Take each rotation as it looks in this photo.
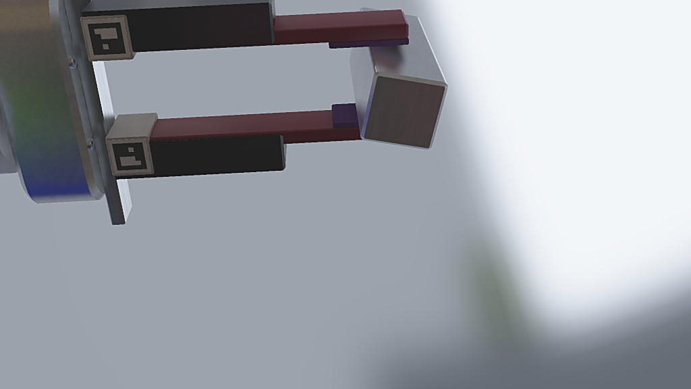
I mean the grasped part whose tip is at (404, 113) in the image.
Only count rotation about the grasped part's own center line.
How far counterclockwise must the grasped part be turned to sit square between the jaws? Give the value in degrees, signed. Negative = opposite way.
13
